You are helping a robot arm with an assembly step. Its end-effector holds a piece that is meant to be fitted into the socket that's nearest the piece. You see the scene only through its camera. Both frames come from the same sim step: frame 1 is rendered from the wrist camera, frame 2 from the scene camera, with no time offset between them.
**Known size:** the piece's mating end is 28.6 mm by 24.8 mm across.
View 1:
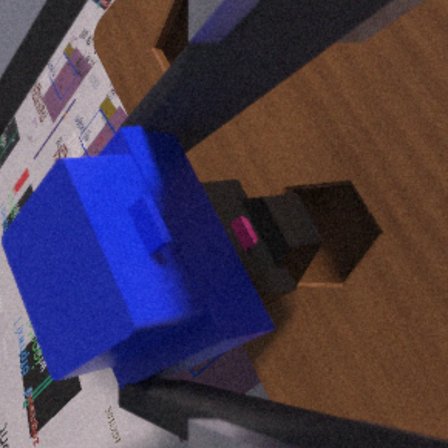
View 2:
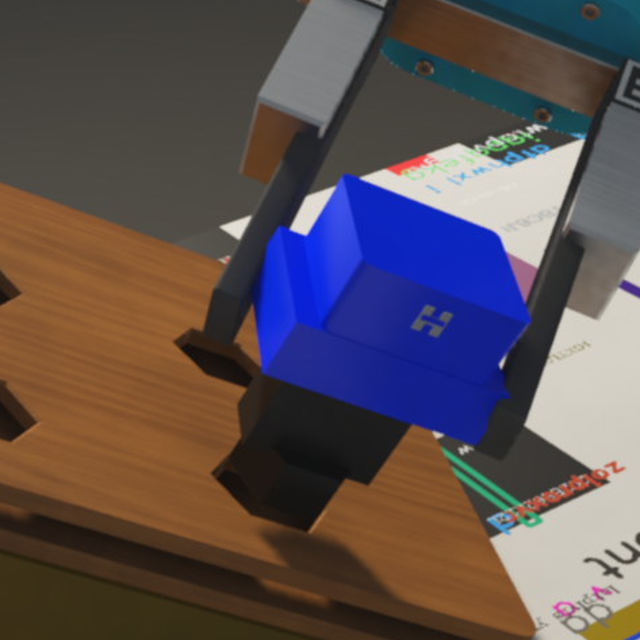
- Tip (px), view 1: [273, 241]
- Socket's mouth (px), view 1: [312, 235]
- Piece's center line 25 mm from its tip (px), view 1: [206, 252]
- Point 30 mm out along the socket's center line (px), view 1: [254, 236]
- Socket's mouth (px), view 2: [269, 491]
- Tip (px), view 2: [281, 477]
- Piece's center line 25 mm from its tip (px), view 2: [332, 401]
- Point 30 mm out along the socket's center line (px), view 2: [324, 388]
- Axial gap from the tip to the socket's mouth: 7.8 mm
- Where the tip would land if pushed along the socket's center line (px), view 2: [266, 504]
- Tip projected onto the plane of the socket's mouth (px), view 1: [287, 241]
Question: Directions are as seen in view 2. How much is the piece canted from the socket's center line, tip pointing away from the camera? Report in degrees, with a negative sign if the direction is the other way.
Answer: 10.2
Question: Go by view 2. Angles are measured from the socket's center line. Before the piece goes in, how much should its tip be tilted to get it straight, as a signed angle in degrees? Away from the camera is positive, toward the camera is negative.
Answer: -10.2°
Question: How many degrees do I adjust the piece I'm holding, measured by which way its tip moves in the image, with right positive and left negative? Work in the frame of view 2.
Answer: 4.6°
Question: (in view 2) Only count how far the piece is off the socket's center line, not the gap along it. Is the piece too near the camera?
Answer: Yes
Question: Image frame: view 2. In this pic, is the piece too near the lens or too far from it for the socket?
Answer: Too near
